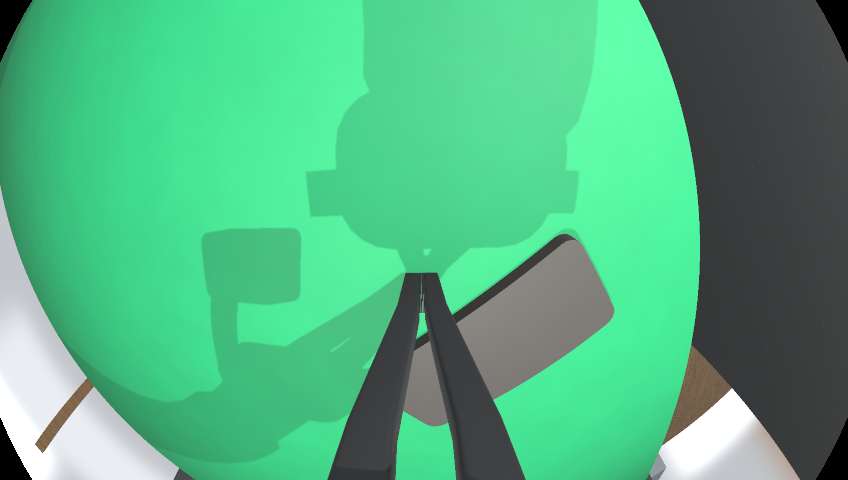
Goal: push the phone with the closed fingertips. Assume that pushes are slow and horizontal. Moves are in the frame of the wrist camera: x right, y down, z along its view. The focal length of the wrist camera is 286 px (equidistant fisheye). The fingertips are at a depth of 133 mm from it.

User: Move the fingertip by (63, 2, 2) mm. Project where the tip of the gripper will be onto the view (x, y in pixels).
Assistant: (546, 281)

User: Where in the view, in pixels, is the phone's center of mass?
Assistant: (492, 352)

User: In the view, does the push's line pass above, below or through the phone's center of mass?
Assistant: Above it

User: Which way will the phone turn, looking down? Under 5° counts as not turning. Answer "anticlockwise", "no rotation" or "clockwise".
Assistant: clockwise
